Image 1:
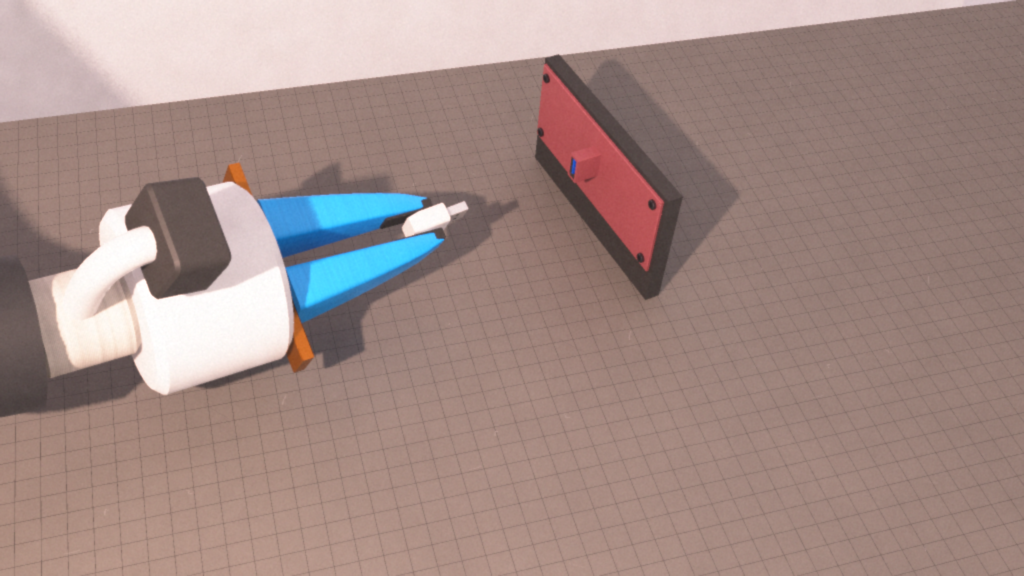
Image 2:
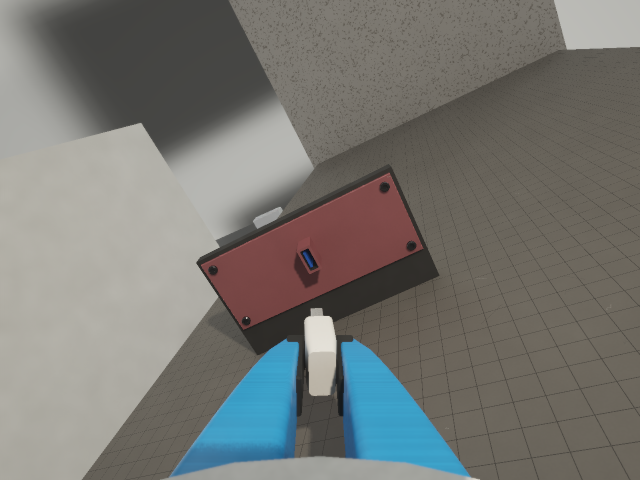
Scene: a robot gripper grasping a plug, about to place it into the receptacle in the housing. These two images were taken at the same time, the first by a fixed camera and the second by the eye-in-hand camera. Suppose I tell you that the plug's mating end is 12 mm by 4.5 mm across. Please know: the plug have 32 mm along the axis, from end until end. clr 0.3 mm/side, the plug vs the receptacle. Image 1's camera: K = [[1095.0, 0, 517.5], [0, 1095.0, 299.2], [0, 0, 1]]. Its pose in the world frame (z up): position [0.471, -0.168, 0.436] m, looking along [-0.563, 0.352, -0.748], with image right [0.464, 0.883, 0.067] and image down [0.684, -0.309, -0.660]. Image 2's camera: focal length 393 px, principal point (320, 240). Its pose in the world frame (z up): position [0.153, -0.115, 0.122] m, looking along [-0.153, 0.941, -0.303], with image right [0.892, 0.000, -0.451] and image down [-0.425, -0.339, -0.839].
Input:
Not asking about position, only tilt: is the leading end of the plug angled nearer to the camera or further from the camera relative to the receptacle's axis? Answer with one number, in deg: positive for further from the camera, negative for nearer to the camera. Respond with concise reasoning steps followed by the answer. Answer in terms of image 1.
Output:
Leading end at (463, 209)
30 mm back along its center line: (411, 229)
If it were straight, that would be at (409, 226)
The difference has a component of 0.8 px nearer to the camera
At about 0.57 px/mm, that's 0.8 / 0.57 = 1.4 mm
Its rear end leans asin(1.4 / 30) = 3° that way, so its leading end points further from the camera
Final answer: 3
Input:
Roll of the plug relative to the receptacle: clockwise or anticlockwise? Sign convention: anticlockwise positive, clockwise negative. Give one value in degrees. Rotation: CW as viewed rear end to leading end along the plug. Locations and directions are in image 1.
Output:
-27
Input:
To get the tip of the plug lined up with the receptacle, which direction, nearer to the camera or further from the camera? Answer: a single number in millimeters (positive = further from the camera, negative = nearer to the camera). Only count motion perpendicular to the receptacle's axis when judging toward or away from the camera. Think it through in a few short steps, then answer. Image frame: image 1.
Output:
Image 1: leading end at (463, 209), receptacle at (572, 167)
Image 2: leading end at (316, 321), receptacle at (309, 259)
Let g be the gap along the axis, d the offset away from image 1's camera, and s the offset downward in image 1
s ≈ 3.7 mm
In image 1 it looks 58.6 mm out along the axis: 0.9 g + 0.43 d = 58.6
In image 2 it looks 23.6 mm out along the axis: 0.39 g + 0.9 d + 0.19 s = 23.6
Solving: g = 66.8 mm, d = -3.5 mm
Final answer: 3.5
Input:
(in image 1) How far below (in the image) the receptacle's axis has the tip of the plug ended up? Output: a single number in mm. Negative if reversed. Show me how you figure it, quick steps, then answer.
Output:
Leading end at (463, 209), receptacle at (572, 167)
Gap along the axis ≈ 66.4 mm
Pushed straight in, it lands at (577, 173)
Its miss has a component of 7.0 px toward the bottom of the picture
Scale that way ≈ 1.9 px/mm
Offset = 7.0 / 1.9 = 3.7 mm
Final answer: 3.7
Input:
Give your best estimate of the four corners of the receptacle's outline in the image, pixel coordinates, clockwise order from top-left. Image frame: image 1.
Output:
(571, 155), (576, 161), (573, 179), (569, 173)
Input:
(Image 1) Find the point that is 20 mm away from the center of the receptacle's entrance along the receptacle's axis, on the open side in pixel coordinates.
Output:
(539, 178)
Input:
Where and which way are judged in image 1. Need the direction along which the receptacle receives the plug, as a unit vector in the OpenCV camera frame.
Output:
[0.88, -0.31, 0.35]
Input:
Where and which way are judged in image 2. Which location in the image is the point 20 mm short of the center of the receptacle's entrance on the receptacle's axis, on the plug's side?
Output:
(308, 275)
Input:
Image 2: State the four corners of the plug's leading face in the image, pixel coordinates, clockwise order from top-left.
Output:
(310, 308), (322, 307), (322, 335), (310, 335)
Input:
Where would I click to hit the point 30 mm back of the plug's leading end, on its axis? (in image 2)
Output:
(321, 370)
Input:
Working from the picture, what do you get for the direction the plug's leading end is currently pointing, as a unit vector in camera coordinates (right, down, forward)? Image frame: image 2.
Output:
[-0.07, -0.31, 0.95]
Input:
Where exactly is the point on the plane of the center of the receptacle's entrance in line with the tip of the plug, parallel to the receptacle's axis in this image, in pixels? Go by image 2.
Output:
(317, 256)
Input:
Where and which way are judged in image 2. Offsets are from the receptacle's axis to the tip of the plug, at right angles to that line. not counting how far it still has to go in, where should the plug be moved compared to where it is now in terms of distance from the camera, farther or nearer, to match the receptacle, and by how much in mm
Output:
farther, 2.1 mm
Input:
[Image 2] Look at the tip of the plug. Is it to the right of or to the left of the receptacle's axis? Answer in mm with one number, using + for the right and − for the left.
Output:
4.3
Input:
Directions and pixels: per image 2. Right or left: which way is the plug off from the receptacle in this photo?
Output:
It's off to the right.
